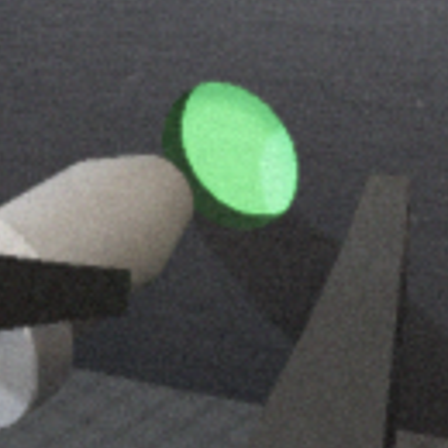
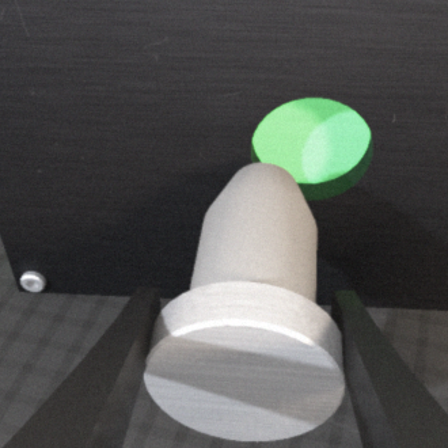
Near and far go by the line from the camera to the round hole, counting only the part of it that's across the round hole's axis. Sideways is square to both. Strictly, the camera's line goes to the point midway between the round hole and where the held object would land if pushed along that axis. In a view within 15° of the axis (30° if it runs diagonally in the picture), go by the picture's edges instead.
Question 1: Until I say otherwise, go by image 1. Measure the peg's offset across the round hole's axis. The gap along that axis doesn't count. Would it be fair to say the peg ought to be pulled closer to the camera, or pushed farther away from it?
pulled
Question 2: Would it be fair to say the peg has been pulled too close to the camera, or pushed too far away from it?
pushed
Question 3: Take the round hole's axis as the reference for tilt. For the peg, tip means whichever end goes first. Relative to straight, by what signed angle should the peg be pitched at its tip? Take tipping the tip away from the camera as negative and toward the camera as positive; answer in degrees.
-2°
